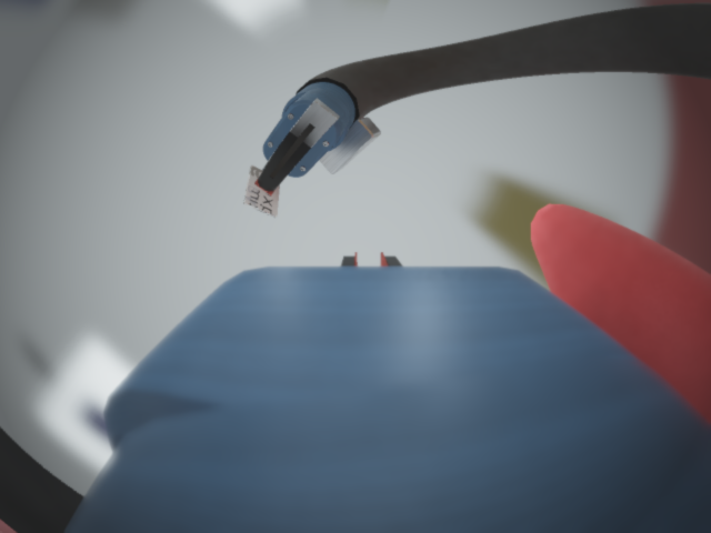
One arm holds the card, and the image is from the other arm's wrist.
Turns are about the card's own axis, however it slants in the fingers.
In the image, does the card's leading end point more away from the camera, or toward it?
toward

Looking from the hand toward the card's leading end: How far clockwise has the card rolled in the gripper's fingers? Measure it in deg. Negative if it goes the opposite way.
-9

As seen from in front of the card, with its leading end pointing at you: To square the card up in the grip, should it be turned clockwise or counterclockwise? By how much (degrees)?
9° counterclockwise

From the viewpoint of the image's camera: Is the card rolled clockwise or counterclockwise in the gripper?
clockwise

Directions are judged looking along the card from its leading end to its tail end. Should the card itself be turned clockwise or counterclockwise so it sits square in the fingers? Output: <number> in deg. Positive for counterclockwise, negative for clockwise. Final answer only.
9
